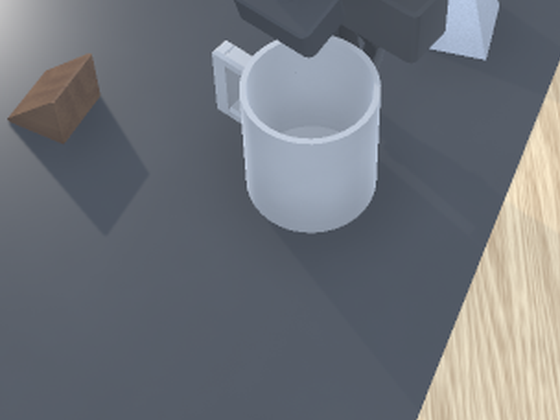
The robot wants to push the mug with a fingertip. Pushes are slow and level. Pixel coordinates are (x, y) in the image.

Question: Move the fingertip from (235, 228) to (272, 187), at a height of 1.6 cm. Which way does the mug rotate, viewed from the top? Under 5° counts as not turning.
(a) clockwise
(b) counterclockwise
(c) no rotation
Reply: c
